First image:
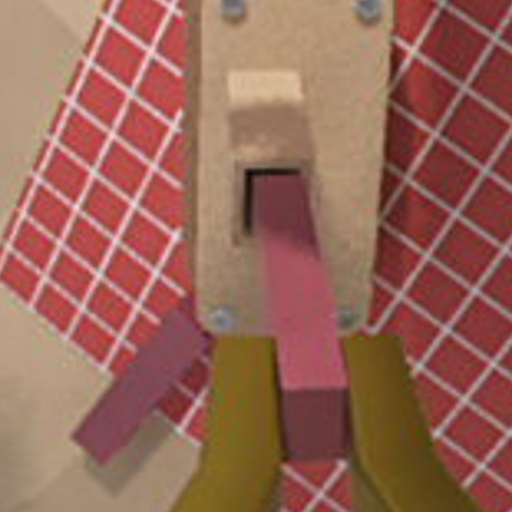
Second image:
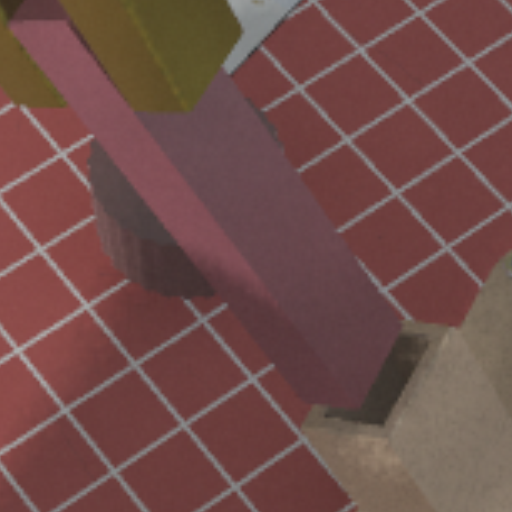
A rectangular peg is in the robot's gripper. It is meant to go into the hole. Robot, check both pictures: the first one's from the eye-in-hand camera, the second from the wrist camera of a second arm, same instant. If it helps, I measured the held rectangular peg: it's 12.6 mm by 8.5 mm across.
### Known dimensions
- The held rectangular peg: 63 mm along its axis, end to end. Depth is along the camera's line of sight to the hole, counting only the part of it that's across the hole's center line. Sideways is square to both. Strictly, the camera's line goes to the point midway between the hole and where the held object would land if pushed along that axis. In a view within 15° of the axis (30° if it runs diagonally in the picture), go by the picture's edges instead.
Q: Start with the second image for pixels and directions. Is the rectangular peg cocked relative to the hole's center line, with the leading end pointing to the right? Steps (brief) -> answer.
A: Leading end at (354, 365)
30 mm back along its center line: (232, 200)
If it were straight, that would be at (239, 196)
The difference has a component of 8.2 px to the left
At about 9.09 px/mm, that's 8.2 / 9.09 = 0.9 mm
Its back end leans asin(0.9 / 30) = 2° that way, so its leading end points to the right
=> yes
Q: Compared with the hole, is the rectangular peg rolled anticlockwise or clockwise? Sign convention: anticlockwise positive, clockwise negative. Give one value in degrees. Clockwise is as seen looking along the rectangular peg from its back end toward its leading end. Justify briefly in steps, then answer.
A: Across its leading end, its midline runs from (332, 408) to (376, 324)
Matched to the hole, that would run from (331, 408) to (377, 324)
So it's rolled about 1° anticlockwise
=> 1
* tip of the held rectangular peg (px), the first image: (277, 206)
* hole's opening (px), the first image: (270, 204)
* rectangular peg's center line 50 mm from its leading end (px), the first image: (304, 369)
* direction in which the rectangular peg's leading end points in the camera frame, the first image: [-0.03, -0.29, 0.96]
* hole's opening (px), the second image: (376, 375)
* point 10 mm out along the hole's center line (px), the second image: (341, 323)
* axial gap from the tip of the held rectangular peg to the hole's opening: 3.0 mm
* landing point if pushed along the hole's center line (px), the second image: (364, 381)
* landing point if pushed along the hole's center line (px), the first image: (276, 198)
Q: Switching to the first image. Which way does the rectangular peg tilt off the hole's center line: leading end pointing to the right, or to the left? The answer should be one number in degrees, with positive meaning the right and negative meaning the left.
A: -1
